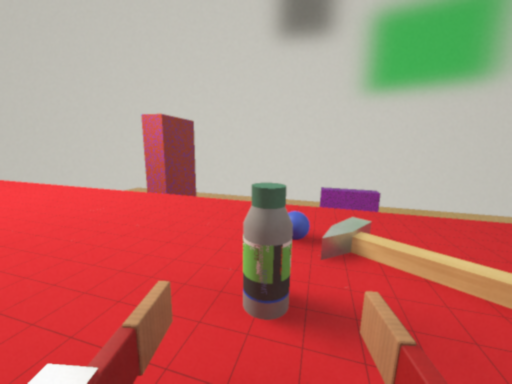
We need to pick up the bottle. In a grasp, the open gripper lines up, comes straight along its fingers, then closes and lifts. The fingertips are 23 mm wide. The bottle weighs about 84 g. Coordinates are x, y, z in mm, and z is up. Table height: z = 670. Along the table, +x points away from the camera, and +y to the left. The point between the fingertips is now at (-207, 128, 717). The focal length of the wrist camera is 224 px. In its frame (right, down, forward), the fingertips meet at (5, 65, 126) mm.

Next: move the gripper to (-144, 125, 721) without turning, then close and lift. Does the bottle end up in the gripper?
Yes.

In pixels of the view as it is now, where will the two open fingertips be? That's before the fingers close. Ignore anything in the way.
(202, 248) and (330, 253)
